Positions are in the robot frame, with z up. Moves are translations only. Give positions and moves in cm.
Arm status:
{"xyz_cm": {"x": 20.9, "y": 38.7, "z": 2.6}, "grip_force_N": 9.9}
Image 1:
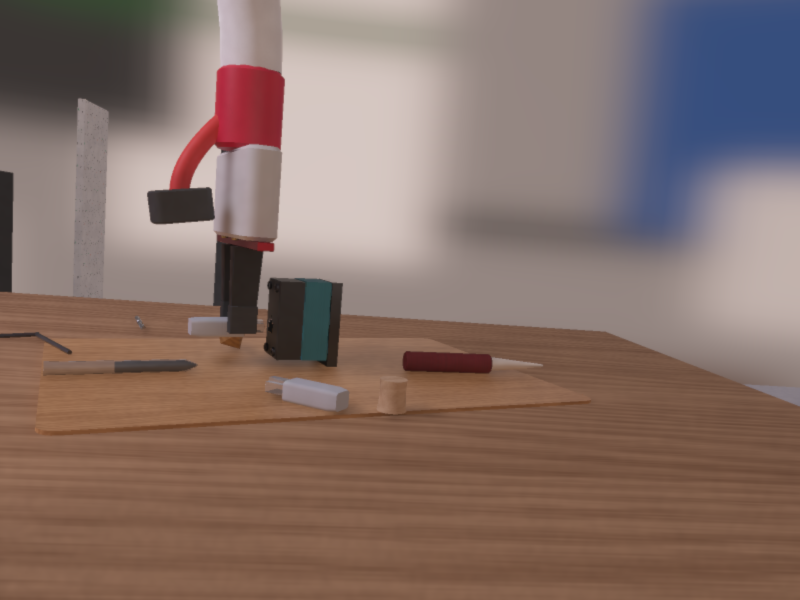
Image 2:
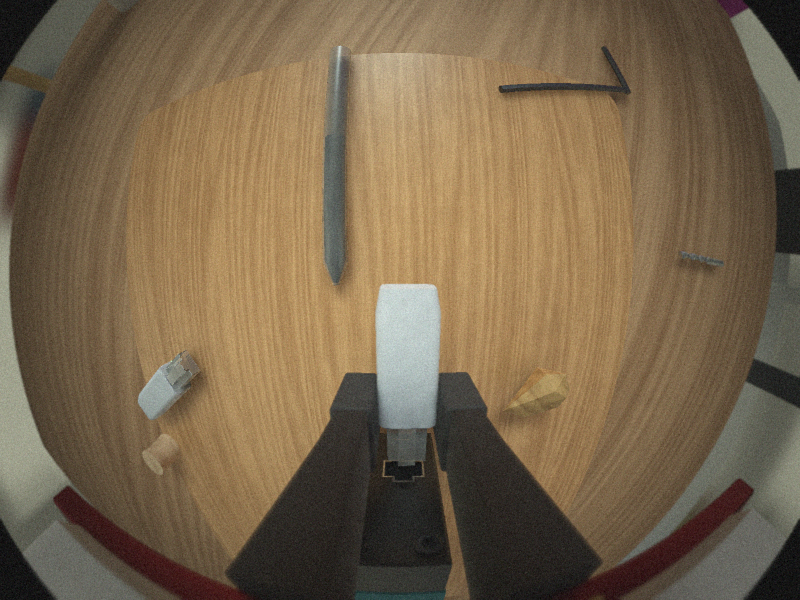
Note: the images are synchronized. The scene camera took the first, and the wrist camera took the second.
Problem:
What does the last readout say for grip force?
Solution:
9.9 N
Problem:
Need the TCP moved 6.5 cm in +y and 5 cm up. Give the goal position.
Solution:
{"x": 20.9, "y": 45.2, "z": 7.6}
